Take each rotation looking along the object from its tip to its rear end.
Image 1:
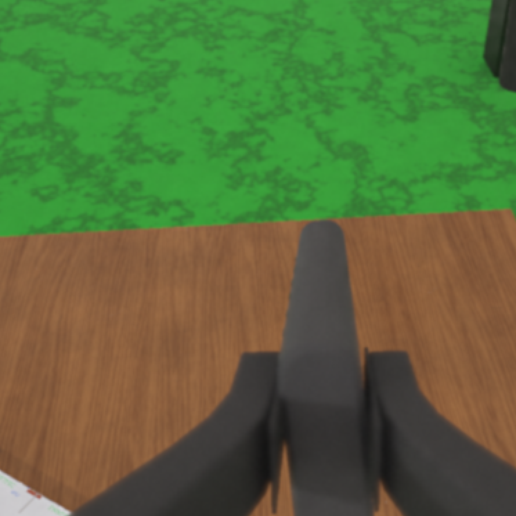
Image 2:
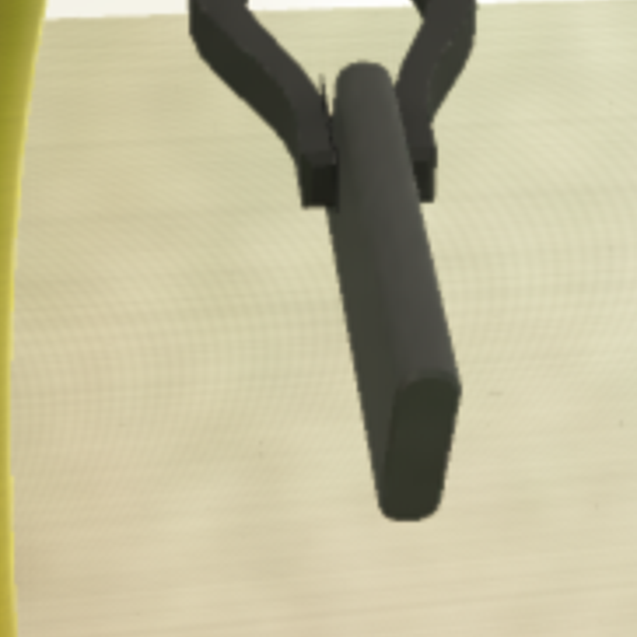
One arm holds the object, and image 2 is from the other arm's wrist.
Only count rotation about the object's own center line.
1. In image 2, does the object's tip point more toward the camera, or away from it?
Toward
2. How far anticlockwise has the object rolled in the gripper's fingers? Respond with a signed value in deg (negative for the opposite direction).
-5
